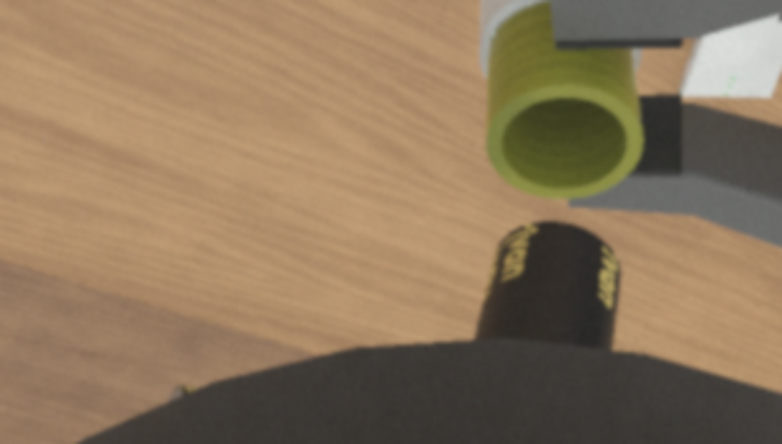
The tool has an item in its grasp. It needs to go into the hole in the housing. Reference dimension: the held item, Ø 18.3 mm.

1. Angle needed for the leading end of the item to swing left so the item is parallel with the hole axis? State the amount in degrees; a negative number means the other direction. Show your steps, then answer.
Leading end at [556, 268]
10 mm back along its center line: [548, 318]
If it were straight, that would be at [558, 325]
The difference has a component of 10.5 px left
At about 7.4 px/mm, that's 10.5 / 7.4 = 1.4 mm
Its back end leans asin(1.4 / 10) = 8° that way, so its leading end points right
Final answer: 8

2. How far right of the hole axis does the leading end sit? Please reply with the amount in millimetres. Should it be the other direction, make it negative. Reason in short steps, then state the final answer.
Leading end at [556, 268], hole at [564, 144]
Gap along the axis ≈ 25.6 mm
Pushed straight in, it lands at [552, 144]
Its miss has a component of 11.7 px left
Scale that way ≈ 6.4 px/mm
Offset = 11.7 / 6.4 = 1.8 mm
Final answer: -1.8

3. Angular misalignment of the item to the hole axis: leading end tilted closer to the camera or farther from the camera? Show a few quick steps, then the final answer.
Leading end at [556, 268]
10 mm back along its center line: [548, 318]
If it were straight, that would be at [558, 325]
The difference has a component of 5.8 px closer to the camera
At about 4.67 px/mm, that's 5.8 / 4.67 = 1.2 mm
Its back end leans asin(1.2 / 10) = 7° that way, so its leading end points farther from the camera
Final answer: farther

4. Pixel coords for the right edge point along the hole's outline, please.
[627, 142]

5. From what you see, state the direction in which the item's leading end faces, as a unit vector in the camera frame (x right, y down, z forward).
[0.16, -0.57, 0.81]
